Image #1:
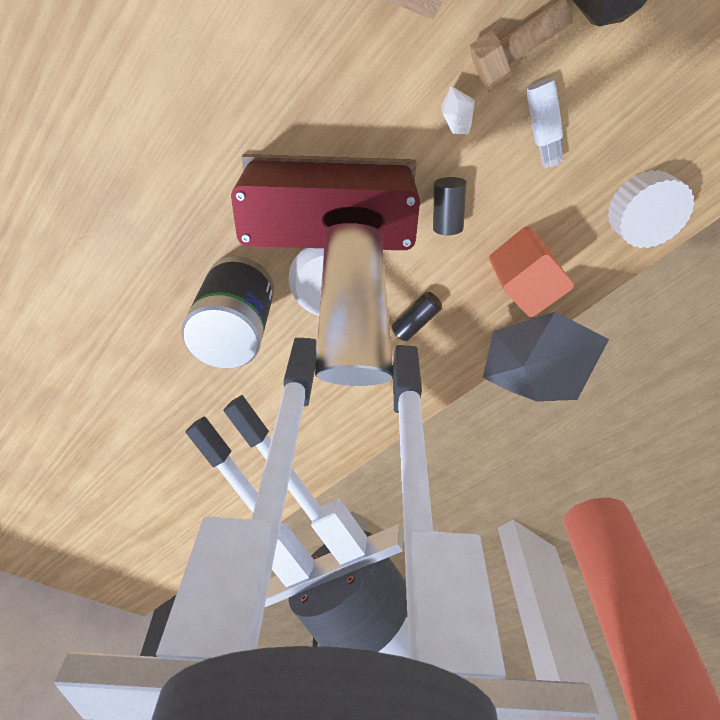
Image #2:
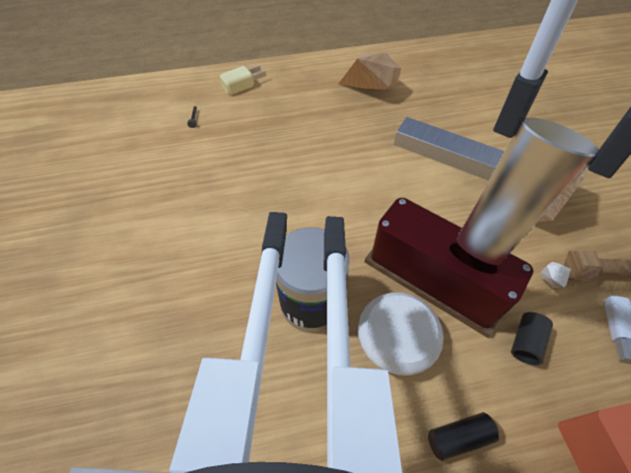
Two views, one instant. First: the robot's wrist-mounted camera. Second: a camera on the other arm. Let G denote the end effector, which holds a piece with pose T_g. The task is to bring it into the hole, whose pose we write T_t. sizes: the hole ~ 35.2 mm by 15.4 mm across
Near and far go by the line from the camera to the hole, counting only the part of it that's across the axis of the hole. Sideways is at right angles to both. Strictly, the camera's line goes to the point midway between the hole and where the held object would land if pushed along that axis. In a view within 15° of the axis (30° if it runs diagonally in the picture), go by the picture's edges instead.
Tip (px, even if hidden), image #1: (353, 232)
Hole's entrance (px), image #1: (353, 221)
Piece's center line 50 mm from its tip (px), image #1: (353, 285)
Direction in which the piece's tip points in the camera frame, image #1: [-0.02, -0.72, 0.69]
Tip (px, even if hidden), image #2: (478, 250)
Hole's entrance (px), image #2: (473, 257)
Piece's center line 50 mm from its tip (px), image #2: (505, 211)
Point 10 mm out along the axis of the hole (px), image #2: (478, 249)
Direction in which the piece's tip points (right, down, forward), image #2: [0.07, 0.46, 0.88]
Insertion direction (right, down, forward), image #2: [0.01, 0.55, 0.84]
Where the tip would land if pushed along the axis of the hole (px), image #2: (472, 259)
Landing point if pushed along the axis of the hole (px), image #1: (353, 224)
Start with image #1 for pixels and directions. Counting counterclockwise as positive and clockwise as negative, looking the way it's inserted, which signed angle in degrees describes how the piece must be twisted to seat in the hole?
2°
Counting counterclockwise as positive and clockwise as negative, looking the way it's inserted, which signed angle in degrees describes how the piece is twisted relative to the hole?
-2°
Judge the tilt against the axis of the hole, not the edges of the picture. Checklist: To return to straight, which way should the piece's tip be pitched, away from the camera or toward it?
The tip should be pitched 7° away from the camera.
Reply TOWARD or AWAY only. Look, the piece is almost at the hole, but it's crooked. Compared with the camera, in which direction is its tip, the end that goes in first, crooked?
TOWARD
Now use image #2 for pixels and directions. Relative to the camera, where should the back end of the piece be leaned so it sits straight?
Away from the camera
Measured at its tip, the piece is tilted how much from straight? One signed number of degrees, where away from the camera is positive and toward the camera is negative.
+7°
